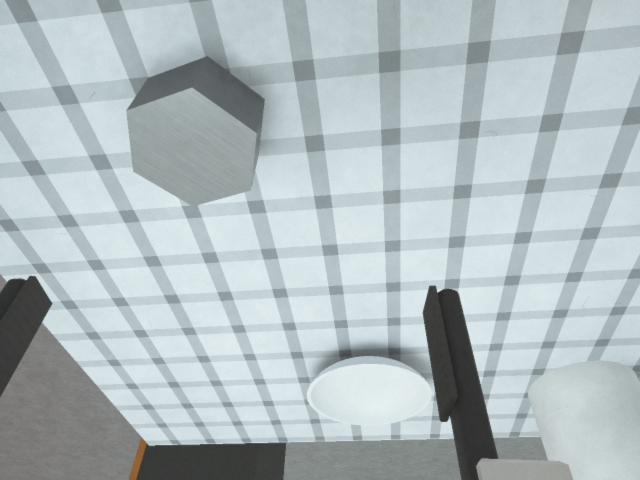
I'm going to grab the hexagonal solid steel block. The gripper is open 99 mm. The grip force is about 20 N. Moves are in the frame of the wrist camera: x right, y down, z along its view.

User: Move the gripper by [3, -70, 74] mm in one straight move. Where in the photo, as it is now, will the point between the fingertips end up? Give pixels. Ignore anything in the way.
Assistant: [273, 104]

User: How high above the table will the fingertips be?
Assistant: 24 mm

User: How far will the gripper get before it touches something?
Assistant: About 96 mm

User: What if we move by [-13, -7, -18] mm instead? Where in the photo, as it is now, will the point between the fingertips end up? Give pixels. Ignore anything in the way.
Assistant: [161, 270]

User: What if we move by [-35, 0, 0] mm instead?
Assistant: [100, 293]

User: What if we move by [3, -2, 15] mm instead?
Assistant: [251, 282]

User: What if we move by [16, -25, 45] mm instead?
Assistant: [302, 210]

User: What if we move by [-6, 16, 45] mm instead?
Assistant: [239, 325]

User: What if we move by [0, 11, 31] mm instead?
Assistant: [251, 317]

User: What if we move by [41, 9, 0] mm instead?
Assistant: [390, 329]

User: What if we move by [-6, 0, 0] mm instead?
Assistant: [210, 294]
